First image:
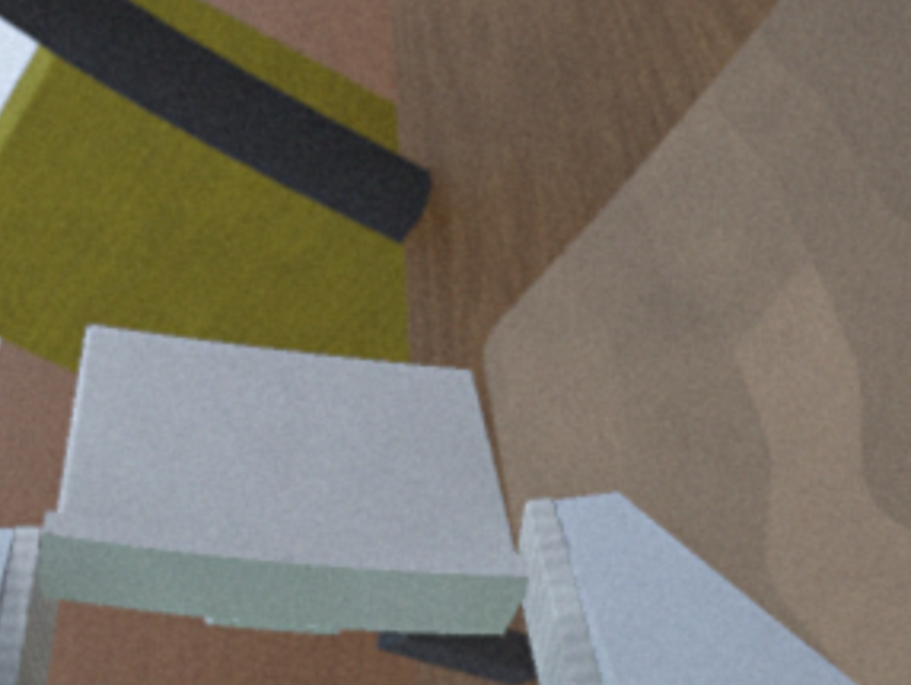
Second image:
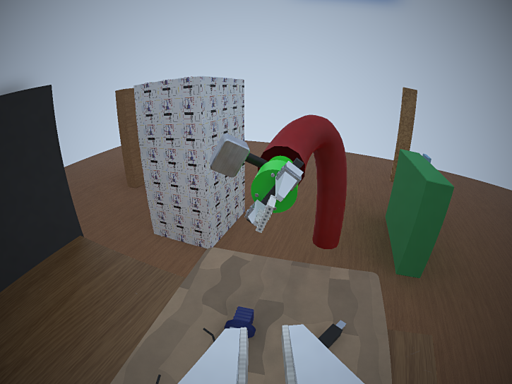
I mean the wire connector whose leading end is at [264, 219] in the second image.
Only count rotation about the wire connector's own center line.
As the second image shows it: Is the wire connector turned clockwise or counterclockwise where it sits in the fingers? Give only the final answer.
Counterclockwise
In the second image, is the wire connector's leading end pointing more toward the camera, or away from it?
Toward
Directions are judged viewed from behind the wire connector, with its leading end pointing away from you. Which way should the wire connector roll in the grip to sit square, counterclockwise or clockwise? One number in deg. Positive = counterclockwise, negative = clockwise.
+13
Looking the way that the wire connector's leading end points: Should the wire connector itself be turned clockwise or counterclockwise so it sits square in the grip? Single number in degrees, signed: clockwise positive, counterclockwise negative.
-13
